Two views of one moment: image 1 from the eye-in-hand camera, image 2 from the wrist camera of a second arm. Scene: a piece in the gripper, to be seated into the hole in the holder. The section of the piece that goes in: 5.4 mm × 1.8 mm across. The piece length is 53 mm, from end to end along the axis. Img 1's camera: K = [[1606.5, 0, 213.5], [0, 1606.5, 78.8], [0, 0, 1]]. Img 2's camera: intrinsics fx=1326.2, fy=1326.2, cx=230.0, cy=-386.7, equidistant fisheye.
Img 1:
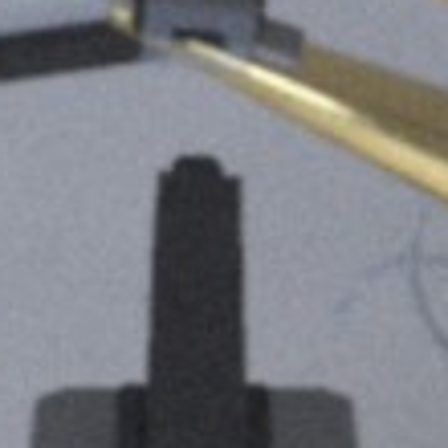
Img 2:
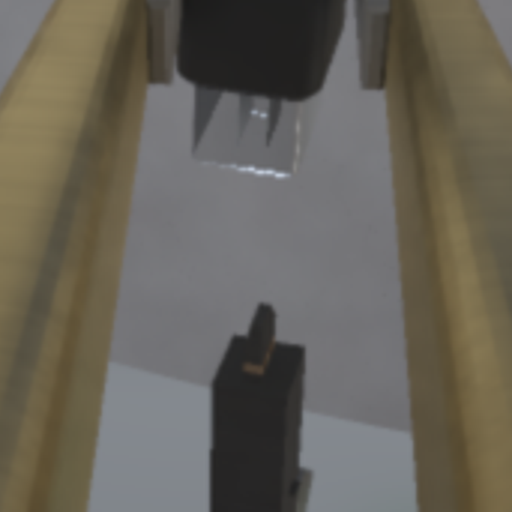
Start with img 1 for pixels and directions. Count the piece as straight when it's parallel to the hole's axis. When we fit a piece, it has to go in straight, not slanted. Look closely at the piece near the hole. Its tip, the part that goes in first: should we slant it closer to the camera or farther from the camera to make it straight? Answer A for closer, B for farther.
B

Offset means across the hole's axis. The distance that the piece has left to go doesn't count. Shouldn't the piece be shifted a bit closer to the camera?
Yes
